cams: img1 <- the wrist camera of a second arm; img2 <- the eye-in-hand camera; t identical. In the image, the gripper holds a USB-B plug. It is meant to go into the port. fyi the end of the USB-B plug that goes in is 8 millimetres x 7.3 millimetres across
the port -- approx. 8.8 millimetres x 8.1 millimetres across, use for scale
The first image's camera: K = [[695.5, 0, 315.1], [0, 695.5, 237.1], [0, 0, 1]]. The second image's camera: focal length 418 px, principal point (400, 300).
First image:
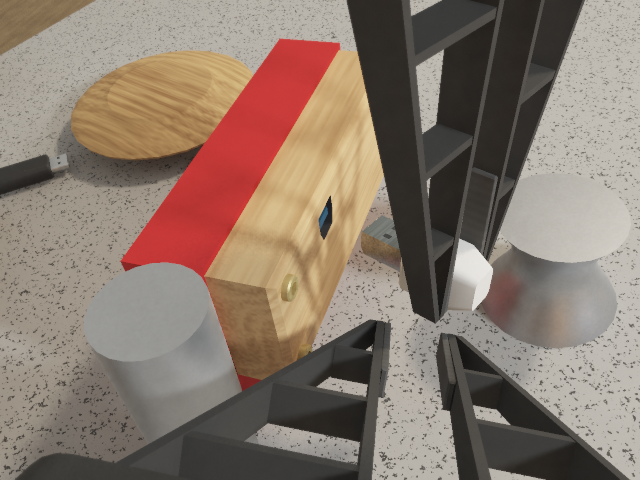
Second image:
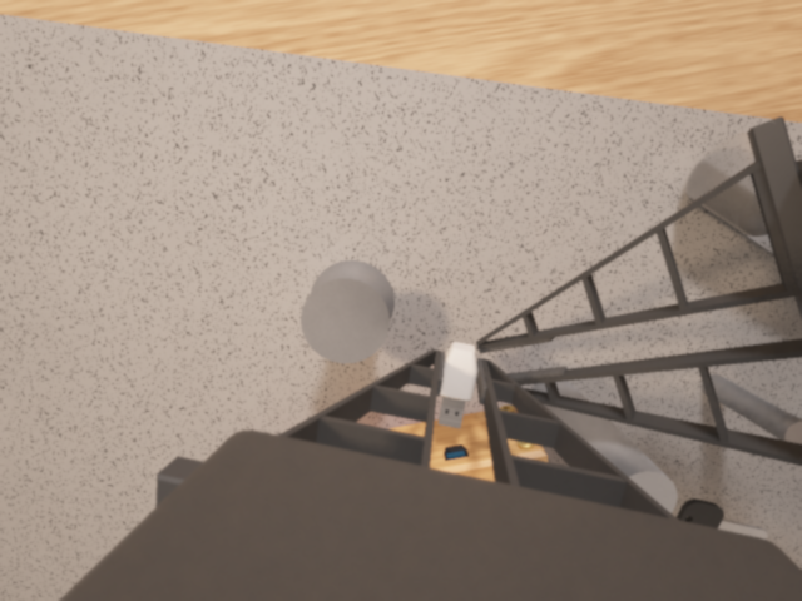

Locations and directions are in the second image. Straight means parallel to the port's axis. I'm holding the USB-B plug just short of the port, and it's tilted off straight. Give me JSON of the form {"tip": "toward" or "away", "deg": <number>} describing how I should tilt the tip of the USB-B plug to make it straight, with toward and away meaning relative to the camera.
{"tip": "away", "deg": 3}
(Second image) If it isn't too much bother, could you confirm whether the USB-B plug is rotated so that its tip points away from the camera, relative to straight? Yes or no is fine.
No
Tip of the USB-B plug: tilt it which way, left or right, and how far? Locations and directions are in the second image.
19° to the right
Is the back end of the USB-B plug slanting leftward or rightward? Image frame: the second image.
It slants rightward.
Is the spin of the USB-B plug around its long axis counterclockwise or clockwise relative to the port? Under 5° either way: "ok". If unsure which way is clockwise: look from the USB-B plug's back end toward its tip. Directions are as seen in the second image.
Clockwise
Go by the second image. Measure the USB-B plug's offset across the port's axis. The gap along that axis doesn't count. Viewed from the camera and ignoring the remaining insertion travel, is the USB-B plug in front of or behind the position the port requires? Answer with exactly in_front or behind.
behind
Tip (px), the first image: (370, 235)
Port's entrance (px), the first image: (326, 219)
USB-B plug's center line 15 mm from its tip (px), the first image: (425, 261)
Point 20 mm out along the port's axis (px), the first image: (409, 232)
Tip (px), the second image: (449, 422)
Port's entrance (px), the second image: (455, 452)
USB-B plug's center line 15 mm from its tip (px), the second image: (456, 384)
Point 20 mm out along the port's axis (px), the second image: (446, 403)
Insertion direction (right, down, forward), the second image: [0.19, 0.95, 0.23]
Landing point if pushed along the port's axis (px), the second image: (453, 447)
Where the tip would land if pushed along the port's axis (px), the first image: (327, 228)
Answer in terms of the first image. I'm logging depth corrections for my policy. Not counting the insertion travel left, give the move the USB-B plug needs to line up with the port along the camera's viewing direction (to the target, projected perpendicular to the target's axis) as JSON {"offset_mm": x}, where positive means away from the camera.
{"offset_mm": -2.3}
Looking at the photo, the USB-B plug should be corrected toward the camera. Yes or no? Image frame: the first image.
Yes
